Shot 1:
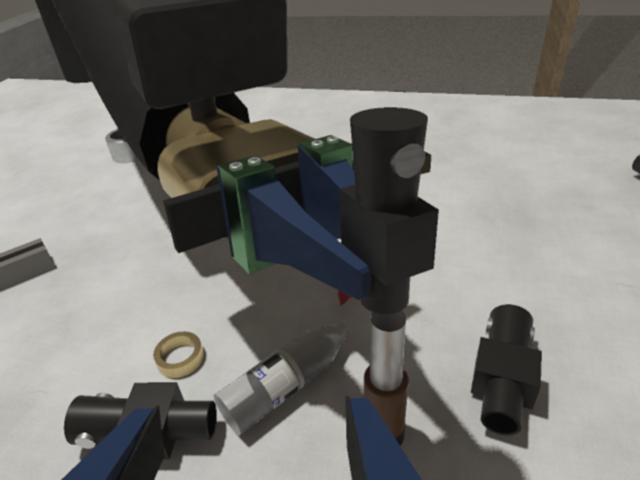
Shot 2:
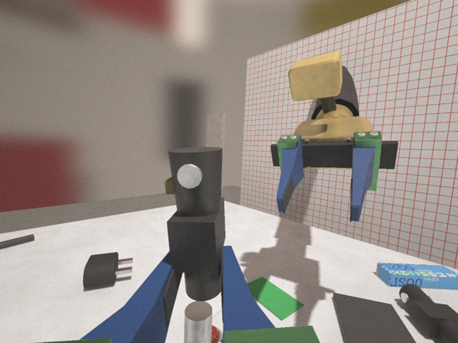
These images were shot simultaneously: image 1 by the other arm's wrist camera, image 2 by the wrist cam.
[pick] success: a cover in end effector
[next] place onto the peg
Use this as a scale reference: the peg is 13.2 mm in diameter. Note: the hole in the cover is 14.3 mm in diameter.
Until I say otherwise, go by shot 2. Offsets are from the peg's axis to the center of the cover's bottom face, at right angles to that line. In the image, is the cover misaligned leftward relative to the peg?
No
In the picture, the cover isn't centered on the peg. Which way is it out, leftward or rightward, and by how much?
Rightward, 2.4 mm
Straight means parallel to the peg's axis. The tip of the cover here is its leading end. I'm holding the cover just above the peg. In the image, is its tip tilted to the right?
Yes
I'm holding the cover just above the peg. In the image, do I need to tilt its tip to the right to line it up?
No
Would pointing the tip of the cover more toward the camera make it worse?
No
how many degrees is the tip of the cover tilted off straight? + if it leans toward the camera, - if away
-5°
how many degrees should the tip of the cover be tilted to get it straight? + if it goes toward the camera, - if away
+5°
